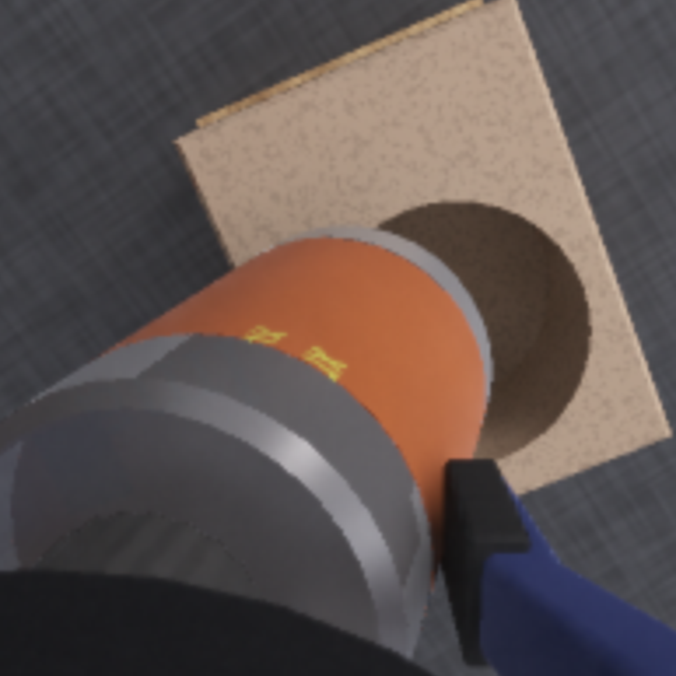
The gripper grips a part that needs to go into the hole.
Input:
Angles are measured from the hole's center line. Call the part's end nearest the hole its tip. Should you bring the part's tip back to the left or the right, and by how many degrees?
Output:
The left, 12.6°
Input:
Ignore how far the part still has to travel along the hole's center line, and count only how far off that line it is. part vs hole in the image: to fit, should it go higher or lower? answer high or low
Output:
high
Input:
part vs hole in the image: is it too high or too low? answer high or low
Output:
low
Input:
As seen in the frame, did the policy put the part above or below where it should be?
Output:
Below
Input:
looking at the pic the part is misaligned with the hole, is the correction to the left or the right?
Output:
to the right
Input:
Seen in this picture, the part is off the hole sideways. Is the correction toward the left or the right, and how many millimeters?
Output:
Toward the right, 17 mm
